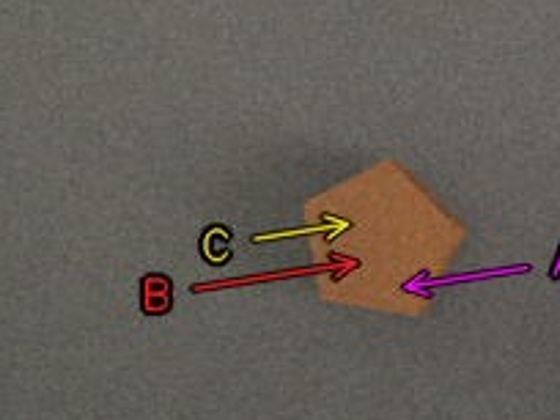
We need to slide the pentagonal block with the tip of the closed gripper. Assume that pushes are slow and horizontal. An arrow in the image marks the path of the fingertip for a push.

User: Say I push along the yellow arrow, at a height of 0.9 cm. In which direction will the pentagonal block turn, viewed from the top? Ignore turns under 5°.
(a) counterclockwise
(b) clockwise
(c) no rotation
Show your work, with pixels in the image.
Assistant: The push goes from [254, 239] to [347, 224].
In the image, it goes mostly right.
The center of mass is at [383, 241].
The push's line passes above the center of mass.
Pushing right, above the center of mass, turns it clockwise.
Answer: b
